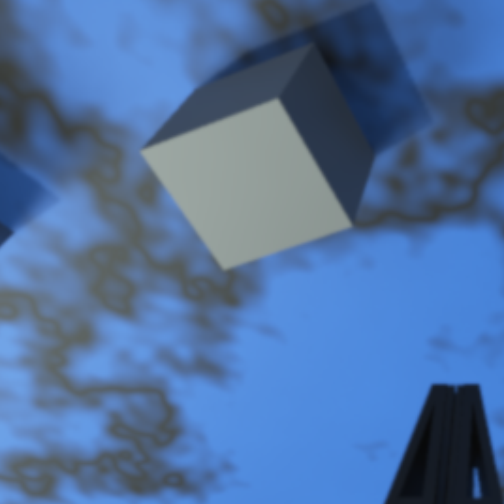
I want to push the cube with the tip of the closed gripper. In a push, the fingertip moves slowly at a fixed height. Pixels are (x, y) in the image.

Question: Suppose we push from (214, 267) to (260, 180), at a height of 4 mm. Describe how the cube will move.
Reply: It slides, and turns counterclockwise by about 20° (seen from above).
